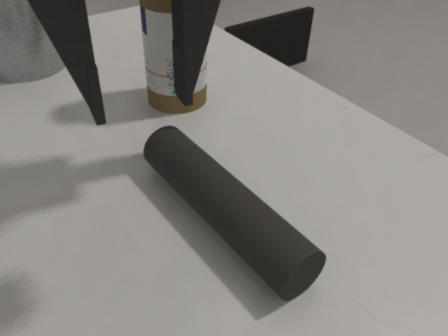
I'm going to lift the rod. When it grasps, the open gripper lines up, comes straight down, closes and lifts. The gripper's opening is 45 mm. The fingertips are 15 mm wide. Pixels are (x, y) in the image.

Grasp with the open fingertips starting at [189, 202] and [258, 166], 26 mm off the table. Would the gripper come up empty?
Yes
